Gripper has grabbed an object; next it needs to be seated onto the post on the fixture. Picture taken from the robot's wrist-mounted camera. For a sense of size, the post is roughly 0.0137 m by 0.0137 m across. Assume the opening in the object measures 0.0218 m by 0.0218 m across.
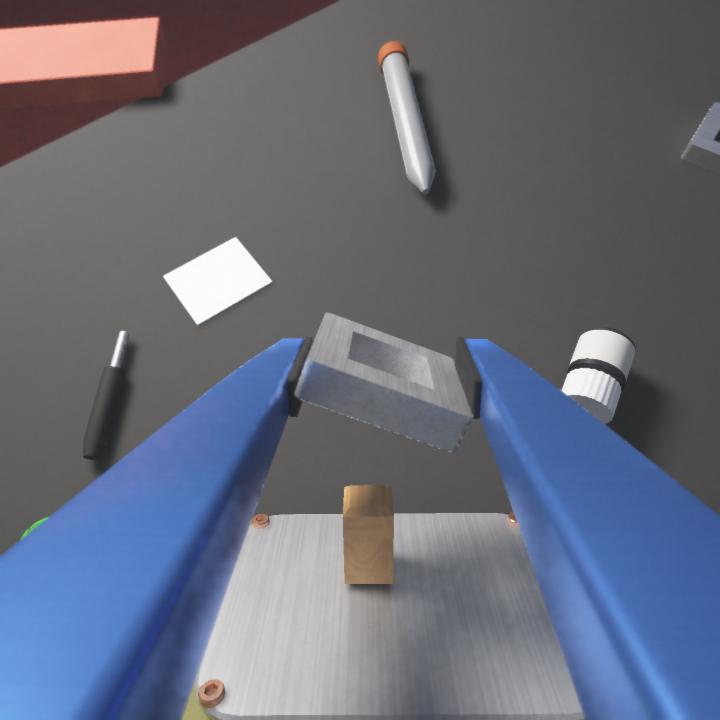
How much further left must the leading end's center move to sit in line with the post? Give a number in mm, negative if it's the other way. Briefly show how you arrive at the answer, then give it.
Leading end at [377, 391], post at [368, 495]
Gap along the axis ≈ 31.1 mm
Pushed straight on, it lands at [377, 493]
Its miss has a component of 9.1 px right
Scale that way ≈ 3.58 px/mm
Offset = 9.1 / 3.58 = 2.5 mm
Answer: 2.5

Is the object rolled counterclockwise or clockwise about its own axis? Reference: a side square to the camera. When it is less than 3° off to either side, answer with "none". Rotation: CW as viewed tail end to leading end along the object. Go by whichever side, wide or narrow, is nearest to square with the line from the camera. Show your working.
Across its leading end, its midline runs from [305, 366] to [447, 416]
Square to the camera, that would run from [307, 362] to [447, 421]
So it's rolled about 8° counterclockwise
Answer: Counterclockwise

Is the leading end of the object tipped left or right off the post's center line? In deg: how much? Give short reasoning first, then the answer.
Leading end at [377, 391]
10 mm back along its center line: [391, 358]
If it were straight, that would be at [377, 355]
The difference has a component of 14.1 px right
At about 3.95 px/mm, that's 14.1 / 3.95 = 3.6 mm
Its tail end leans asin(3.6 / 10) = 21° that way, so its leading end points left
Answer: Left, 21°

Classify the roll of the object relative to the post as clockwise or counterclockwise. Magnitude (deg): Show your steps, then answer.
Across its leading end, its midline runs from [305, 366] to [447, 416]
Matched to the post, that would run from [304, 367] to [446, 415]
So it's rolled about 2° clockwise
Answer: Clockwise, 2°

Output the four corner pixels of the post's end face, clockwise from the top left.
[350, 485], [385, 485], [386, 506], [349, 506]

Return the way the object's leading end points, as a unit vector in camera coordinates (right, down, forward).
[-0.34, 0.88, 0.34]

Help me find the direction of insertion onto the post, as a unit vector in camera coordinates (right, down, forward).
[0.01, 0.94, 0.35]

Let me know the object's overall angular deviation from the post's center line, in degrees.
21°
